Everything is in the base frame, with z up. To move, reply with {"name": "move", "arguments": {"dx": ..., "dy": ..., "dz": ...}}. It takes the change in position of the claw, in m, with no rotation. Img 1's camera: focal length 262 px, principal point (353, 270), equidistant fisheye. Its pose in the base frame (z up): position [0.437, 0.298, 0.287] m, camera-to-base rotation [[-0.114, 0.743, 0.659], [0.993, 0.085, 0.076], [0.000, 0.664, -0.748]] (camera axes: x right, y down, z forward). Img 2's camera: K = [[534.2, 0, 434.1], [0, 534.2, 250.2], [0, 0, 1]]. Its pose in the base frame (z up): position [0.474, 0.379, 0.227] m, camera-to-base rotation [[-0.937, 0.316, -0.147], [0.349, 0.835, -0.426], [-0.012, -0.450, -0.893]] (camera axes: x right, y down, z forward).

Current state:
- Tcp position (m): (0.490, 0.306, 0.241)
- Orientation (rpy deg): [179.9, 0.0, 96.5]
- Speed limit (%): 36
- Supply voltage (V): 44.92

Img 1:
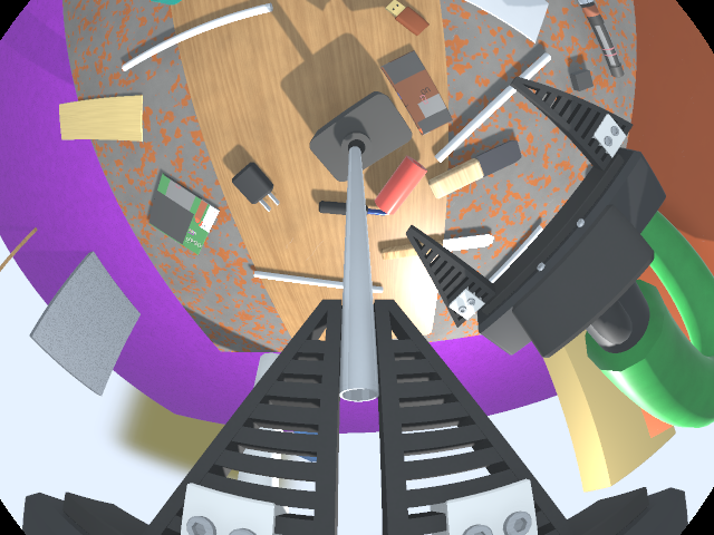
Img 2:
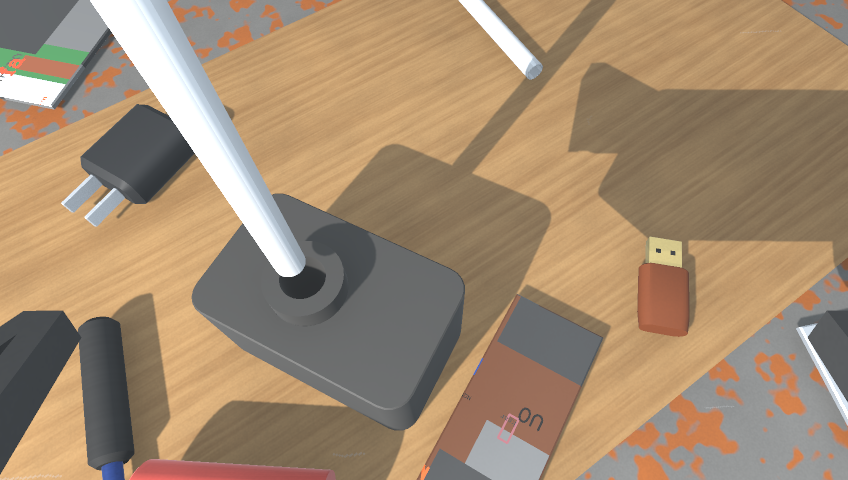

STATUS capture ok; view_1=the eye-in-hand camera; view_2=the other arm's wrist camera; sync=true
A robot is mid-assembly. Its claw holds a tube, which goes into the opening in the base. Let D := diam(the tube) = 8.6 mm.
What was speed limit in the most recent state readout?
36%
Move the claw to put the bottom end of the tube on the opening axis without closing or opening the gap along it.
{"name": "move", "arguments": {"dx": -0.001, "dy": 0.001, "dz": 0.000}}
